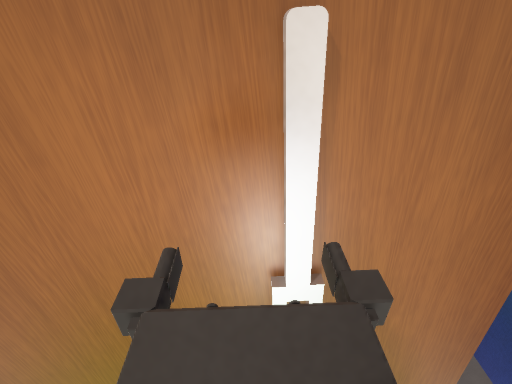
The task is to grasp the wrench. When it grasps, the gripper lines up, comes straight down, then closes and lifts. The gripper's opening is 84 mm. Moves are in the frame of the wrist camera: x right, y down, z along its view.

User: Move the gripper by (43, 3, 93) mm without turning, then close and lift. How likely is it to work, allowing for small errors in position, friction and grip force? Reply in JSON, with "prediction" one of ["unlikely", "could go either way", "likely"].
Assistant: {"prediction": "likely"}

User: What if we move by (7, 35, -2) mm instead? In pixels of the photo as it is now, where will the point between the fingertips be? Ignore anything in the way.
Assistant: (264, 315)

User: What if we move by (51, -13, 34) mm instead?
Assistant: (323, 224)
